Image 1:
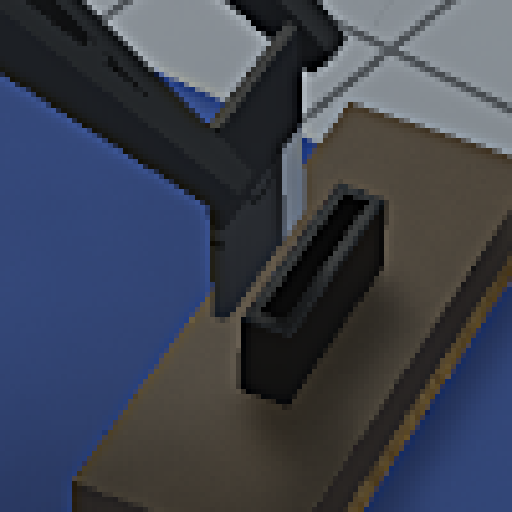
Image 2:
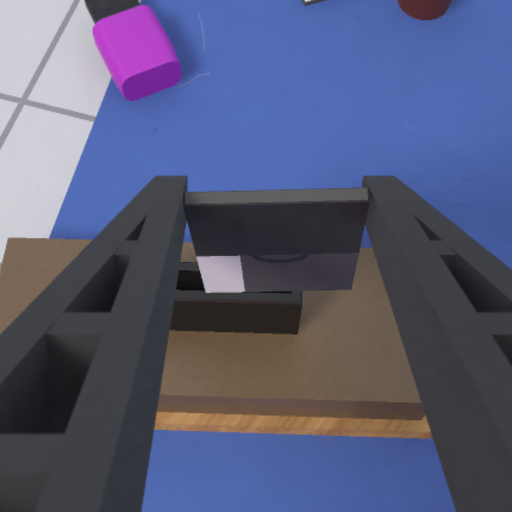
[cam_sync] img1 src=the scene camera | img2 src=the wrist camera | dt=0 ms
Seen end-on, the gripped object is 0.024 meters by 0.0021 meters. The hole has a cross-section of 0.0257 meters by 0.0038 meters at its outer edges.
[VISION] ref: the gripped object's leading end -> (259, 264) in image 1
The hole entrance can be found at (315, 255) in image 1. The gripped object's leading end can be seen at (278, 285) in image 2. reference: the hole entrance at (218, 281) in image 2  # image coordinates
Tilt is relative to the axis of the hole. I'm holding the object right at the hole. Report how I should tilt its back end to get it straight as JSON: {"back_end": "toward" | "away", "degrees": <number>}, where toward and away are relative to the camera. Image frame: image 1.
{"back_end": "toward", "degrees": 4.4}

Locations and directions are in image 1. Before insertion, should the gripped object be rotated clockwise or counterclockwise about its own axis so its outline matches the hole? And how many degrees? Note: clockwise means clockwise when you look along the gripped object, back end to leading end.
Clockwise, 1.8 degrees

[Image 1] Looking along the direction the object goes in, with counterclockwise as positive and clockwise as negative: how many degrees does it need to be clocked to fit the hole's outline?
-1.8°

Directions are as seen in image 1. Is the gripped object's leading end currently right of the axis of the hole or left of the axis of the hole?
Left

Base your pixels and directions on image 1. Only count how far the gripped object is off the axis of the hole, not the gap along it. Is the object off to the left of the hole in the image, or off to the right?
It's off to the left.

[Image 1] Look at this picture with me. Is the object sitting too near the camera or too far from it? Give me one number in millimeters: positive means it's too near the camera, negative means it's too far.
+7.9 mm
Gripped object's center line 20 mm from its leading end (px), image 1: (255, 147)
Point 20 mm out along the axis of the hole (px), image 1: (320, 148)
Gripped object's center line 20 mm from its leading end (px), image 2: (276, 235)
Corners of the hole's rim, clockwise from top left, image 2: (146, 269), (291, 273), (291, 293), (143, 289)
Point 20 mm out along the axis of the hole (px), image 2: (214, 223)
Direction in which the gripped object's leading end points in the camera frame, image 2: [0.05, 0.50, 0.86]
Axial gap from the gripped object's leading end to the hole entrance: 6.0 mm
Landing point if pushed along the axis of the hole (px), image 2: (277, 300)
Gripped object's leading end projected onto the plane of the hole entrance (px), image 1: (258, 296)
